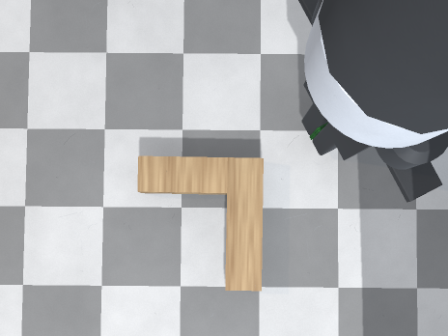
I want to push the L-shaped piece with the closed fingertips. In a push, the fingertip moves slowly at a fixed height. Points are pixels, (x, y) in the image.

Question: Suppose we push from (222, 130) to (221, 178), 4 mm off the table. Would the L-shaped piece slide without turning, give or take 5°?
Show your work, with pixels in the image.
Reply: In the image, it goes mostly down.
The center of mass is at (219, 204).
The push's line passes through the center of mass.
Pushing down, through the center of mass, slides it with almost no turn.
Answer: Yes.
